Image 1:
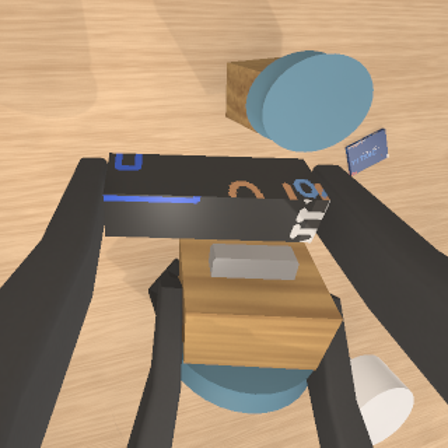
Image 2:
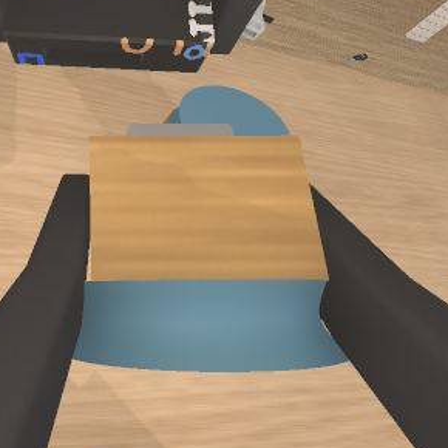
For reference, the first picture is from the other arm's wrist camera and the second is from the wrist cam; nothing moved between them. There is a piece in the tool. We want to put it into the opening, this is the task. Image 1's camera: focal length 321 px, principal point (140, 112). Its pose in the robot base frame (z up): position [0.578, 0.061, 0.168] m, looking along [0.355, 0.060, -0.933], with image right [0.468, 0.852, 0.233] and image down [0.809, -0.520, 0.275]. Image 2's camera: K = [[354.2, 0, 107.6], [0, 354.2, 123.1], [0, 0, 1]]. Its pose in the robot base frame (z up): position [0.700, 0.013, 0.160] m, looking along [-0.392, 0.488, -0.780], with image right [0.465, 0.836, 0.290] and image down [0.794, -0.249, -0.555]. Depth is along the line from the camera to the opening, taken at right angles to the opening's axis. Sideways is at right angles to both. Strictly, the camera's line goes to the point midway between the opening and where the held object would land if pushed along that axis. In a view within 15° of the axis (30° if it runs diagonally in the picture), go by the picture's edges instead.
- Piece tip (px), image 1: (253, 252)
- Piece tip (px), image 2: (177, 127)

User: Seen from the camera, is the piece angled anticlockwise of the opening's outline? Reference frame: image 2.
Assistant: Yes

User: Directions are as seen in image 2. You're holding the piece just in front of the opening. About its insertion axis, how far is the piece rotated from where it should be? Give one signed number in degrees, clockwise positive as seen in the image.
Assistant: -2°
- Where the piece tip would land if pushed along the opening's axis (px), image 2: (175, 65)
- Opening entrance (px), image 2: (93, 57)

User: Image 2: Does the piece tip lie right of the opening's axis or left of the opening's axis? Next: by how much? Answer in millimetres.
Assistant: Right, 23.5 mm
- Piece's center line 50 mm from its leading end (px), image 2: (198, 341)
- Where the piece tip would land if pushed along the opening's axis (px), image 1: (267, 211)
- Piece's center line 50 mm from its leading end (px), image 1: (235, 339)
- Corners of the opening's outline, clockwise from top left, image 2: (43, 48), (143, 53), (140, 65), (45, 60)

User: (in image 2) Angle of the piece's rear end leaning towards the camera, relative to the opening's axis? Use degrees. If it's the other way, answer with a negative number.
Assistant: 4
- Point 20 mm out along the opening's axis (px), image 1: (182, 257)

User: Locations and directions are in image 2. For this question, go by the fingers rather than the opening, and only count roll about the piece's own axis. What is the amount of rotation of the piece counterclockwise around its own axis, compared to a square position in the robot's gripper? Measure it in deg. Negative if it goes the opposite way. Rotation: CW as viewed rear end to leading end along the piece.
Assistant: 0
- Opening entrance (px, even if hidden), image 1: (189, 215)
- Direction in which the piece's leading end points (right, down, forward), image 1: [-0.01, -0.90, -0.44]

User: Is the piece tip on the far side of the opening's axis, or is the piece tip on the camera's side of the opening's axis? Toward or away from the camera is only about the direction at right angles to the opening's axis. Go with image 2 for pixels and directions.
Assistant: Far side

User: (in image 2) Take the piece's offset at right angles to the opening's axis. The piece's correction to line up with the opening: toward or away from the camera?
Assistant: Toward

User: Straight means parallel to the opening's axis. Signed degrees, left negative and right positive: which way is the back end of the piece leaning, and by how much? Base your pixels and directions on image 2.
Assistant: +3°

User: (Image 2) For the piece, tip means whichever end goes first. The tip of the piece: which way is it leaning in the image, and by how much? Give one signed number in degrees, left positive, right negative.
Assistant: 3°

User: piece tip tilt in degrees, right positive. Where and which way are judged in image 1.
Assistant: -4

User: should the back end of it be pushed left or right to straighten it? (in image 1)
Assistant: left

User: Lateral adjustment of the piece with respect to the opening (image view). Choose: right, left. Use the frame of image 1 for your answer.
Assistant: Left

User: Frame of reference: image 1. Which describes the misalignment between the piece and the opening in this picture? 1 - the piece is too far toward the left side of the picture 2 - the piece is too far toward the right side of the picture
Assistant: 2

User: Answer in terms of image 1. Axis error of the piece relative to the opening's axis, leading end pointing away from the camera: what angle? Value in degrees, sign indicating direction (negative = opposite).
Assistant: 4

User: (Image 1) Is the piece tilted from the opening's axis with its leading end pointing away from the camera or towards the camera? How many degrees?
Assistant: Away, 4°
